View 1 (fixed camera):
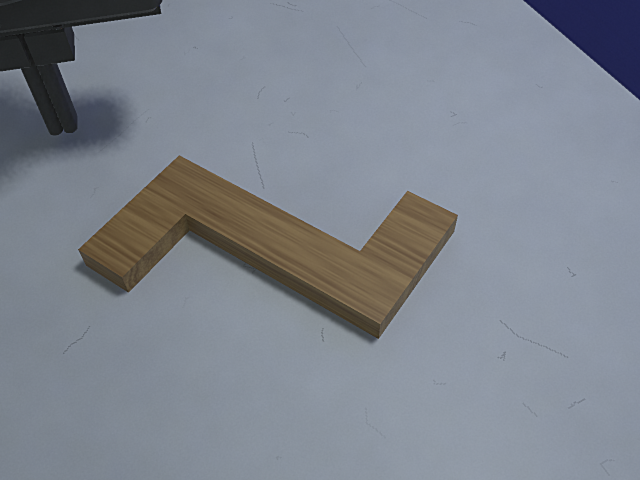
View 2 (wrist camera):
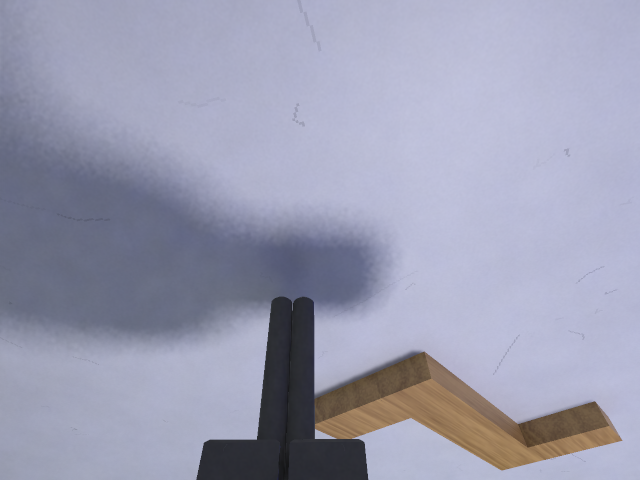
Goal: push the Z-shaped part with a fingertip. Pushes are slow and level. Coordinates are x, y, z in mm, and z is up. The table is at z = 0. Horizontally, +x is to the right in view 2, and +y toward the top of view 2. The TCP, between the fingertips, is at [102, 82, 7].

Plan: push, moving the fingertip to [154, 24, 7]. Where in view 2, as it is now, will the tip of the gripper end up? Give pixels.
[418, 390]

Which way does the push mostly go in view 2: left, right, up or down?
right

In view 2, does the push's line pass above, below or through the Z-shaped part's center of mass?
Through it

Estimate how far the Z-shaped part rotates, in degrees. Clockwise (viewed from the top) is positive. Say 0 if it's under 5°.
0

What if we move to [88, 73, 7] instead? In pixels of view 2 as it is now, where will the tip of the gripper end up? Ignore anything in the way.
[252, 324]

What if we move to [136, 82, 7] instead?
[395, 306]
